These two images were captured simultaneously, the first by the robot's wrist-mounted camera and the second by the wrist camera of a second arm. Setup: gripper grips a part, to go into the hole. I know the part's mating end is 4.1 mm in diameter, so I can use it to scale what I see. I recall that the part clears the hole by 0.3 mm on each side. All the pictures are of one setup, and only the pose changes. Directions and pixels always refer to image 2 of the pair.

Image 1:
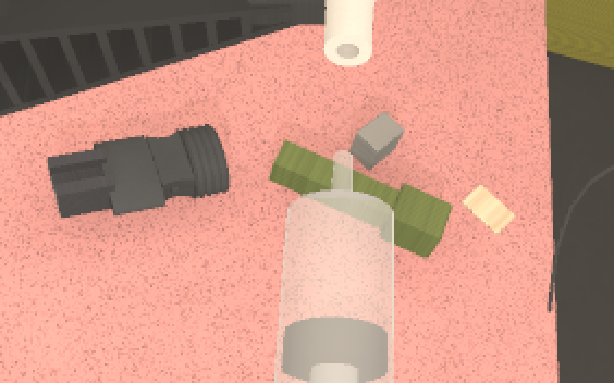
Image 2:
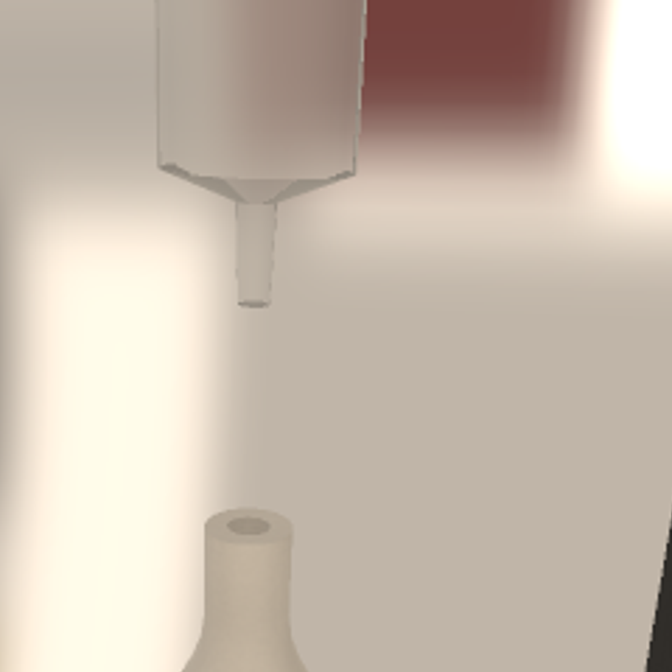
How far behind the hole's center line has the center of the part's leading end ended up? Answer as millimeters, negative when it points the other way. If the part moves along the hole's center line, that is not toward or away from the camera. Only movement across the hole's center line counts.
0.0
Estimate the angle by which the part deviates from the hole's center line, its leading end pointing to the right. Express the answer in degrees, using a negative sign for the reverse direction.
0
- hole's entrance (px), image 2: (248, 526)

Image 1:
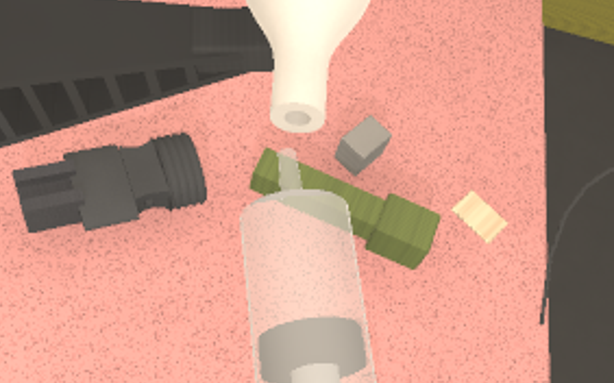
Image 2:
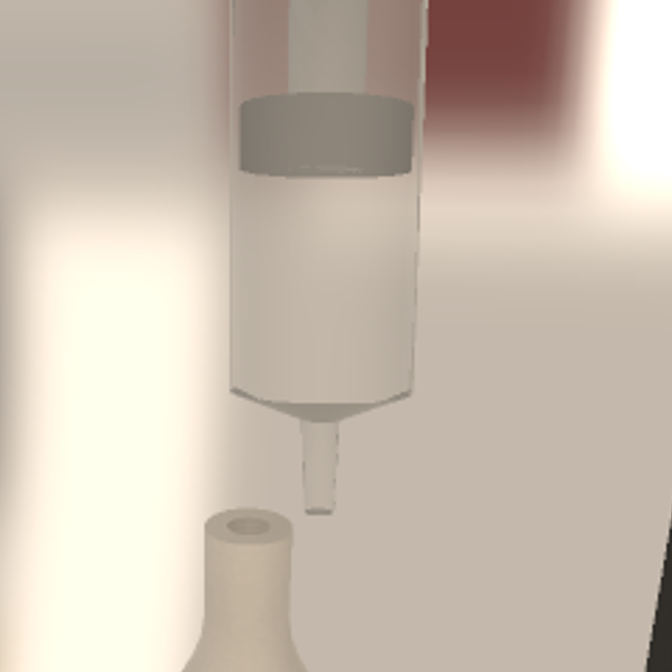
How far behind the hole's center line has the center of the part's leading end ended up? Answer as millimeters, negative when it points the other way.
-1.7
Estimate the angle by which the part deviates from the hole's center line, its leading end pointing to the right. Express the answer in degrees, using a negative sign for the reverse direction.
+1
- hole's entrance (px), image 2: (248, 526)

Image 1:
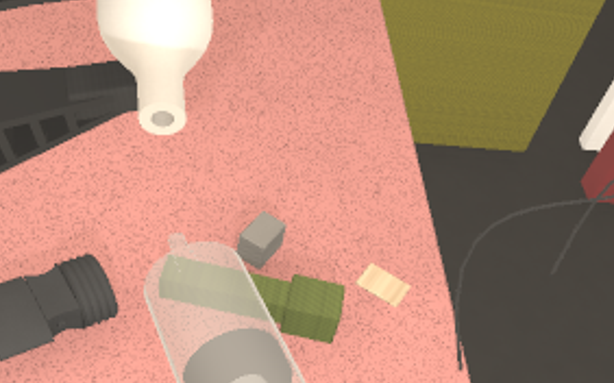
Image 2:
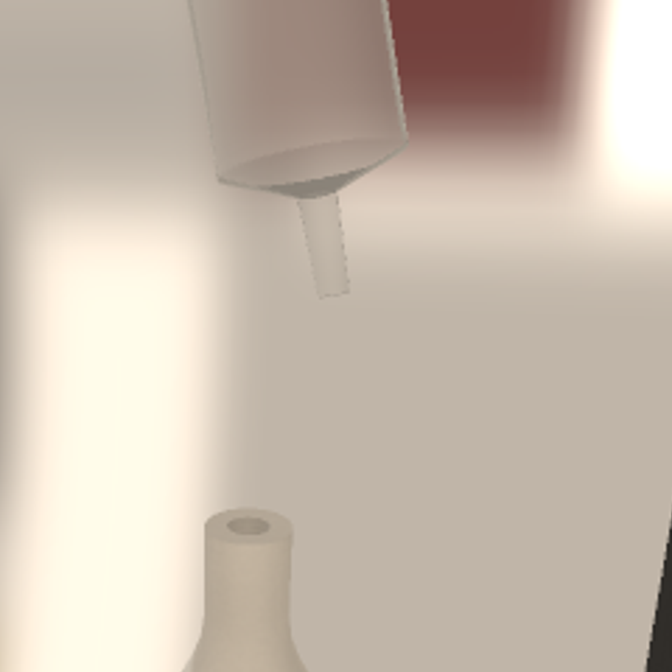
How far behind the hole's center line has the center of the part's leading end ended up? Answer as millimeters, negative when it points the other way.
+0.4
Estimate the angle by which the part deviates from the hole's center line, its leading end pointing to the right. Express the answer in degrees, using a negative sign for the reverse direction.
+12
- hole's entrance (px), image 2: (248, 526)

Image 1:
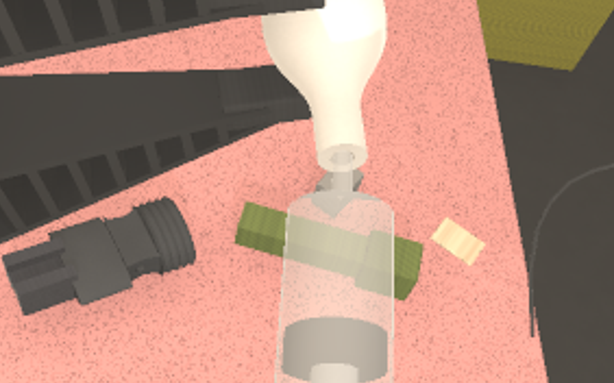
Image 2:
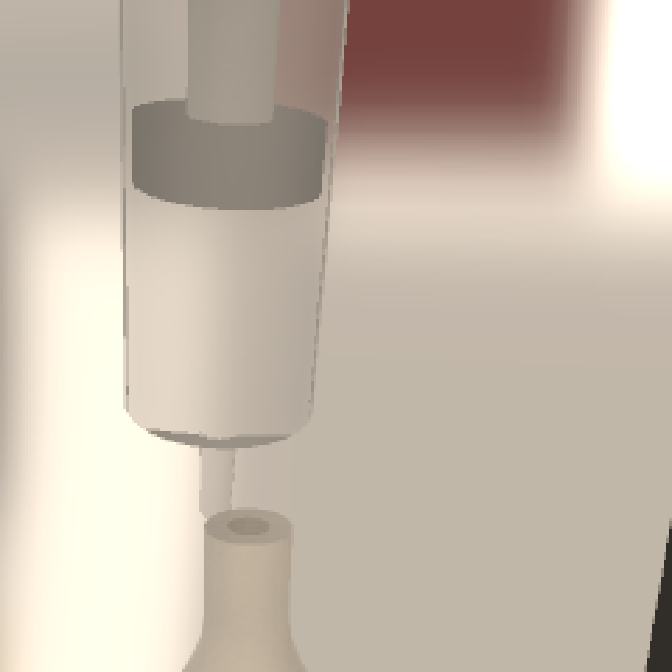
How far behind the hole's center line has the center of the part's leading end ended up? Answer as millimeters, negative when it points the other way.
-0.1
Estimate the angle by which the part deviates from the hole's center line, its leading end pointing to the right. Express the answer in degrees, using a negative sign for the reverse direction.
-1
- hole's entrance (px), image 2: (248, 526)

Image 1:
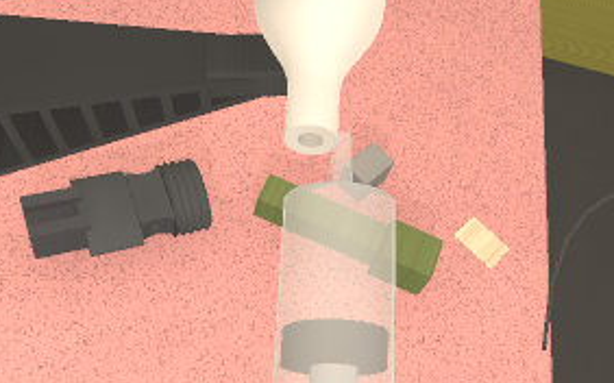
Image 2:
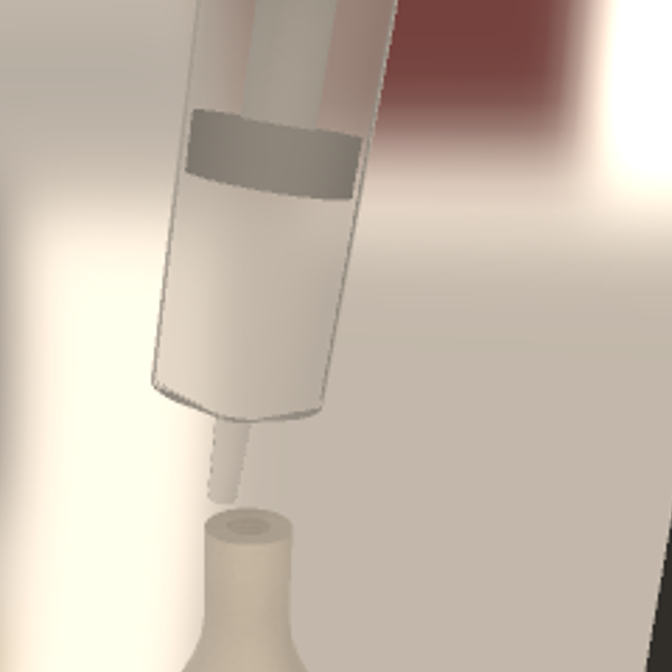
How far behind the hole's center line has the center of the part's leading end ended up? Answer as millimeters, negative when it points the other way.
+5.8
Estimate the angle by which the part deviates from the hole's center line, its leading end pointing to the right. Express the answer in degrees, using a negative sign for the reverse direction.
-7
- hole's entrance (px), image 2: (248, 526)
